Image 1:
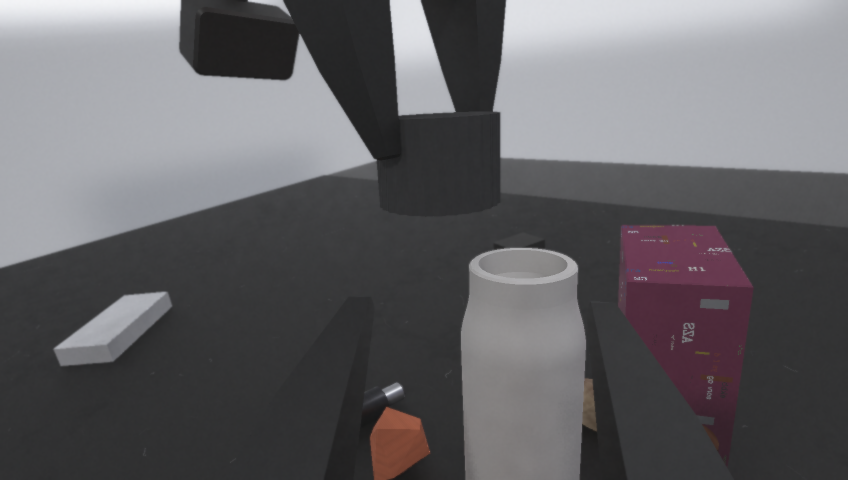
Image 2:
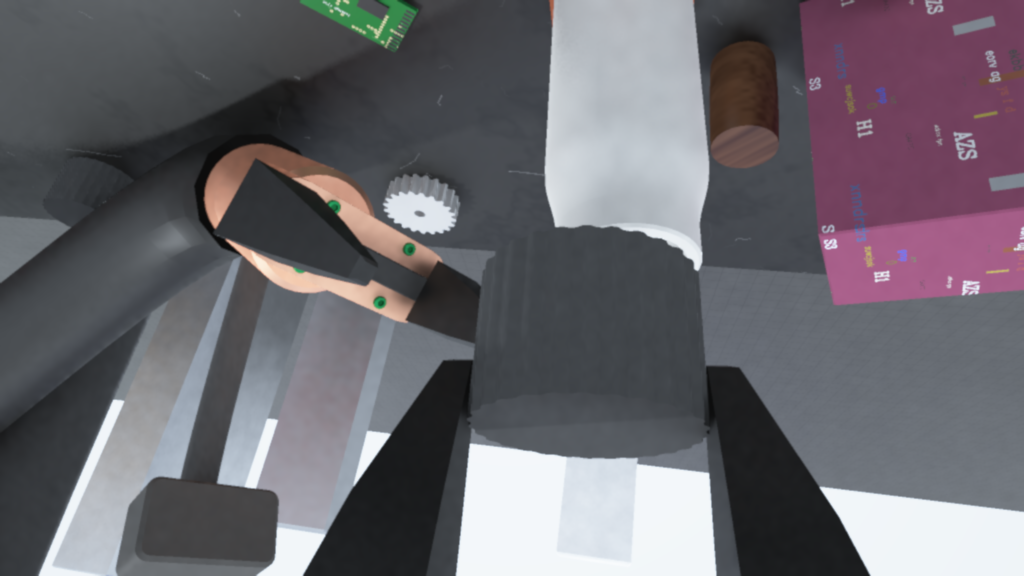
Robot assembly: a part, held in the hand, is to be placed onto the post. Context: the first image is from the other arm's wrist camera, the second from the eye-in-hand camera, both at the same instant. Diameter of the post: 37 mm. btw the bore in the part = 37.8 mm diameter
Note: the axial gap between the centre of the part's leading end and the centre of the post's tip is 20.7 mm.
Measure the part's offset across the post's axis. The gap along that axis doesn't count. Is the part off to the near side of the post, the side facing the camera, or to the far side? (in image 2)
near
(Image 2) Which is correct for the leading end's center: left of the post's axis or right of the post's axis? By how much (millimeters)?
left, 8.6 mm
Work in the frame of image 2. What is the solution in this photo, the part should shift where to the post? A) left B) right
B
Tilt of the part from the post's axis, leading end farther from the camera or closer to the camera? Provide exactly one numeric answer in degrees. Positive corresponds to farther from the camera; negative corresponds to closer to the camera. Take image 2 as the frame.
0
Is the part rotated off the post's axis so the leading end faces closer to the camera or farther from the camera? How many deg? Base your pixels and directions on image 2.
0 deg
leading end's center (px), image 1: [440, 202]
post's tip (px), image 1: [522, 263]
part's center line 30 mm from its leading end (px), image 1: [436, 116]
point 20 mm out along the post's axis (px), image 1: [522, 206]
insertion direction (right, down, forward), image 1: [0.05, 0.96, 0.28]
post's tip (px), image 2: [627, 266]
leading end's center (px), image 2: [588, 283]
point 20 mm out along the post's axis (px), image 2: [628, 337]
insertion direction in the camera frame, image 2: [0.07, -0.88, 0.47]
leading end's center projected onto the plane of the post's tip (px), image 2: [589, 200]
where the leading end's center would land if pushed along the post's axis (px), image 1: [442, 256]
